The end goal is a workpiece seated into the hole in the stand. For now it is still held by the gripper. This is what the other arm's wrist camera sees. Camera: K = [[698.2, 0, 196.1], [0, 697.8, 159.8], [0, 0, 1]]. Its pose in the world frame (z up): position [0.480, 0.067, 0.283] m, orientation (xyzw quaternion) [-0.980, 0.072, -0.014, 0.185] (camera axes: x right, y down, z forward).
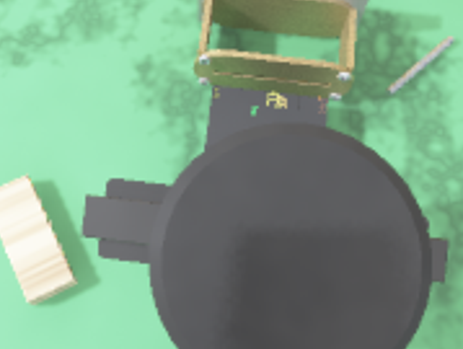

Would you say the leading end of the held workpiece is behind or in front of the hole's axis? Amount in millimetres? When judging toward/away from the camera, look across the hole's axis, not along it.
Unclear from this view: somewhere between 4.0 mm in front and 7.0 mm behind. A closer look or another angle would help.

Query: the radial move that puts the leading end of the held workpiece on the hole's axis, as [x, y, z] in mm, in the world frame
[0.0, 0.0, 0.0]

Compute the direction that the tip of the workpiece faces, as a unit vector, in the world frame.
[0.27, 0.96, 0.00]

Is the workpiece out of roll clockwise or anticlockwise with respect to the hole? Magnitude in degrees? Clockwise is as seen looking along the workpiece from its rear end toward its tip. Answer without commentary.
0°

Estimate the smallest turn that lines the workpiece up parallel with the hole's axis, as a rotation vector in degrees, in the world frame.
[0, 0, 0]

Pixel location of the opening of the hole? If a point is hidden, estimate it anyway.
x=271, y=79

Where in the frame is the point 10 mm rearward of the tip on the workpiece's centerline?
x=268, y=111

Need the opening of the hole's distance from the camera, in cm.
33.3 cm

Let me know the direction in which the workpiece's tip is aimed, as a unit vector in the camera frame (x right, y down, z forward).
[0.13, -0.92, 0.36]

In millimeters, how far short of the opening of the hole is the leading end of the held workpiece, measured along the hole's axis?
6.9 mm

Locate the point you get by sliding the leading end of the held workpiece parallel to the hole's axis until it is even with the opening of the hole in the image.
x=271, y=79

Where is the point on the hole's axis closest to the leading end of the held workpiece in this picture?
x=270, y=91
